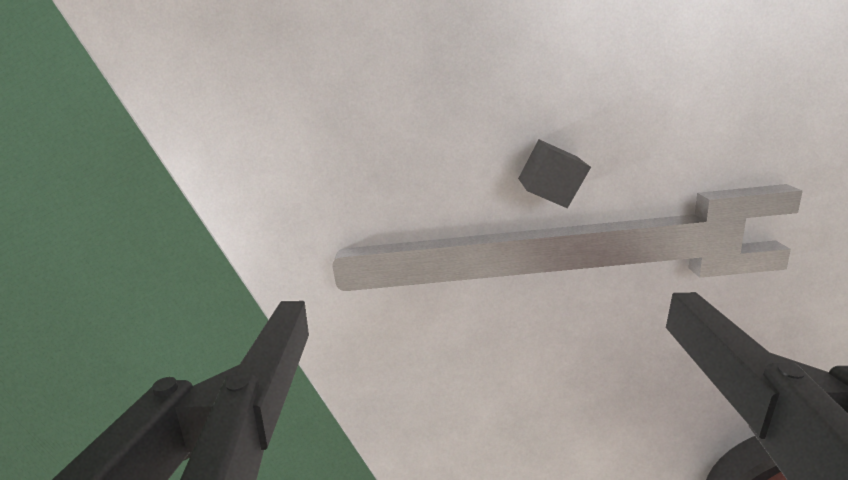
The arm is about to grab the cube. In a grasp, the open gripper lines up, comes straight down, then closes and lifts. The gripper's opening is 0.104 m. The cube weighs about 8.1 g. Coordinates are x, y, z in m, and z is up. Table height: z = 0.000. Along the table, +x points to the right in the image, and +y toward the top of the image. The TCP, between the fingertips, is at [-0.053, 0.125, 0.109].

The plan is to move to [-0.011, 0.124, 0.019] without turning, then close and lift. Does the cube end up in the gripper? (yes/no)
no

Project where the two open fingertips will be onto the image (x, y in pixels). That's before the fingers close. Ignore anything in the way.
[441, 215] and [669, 210]
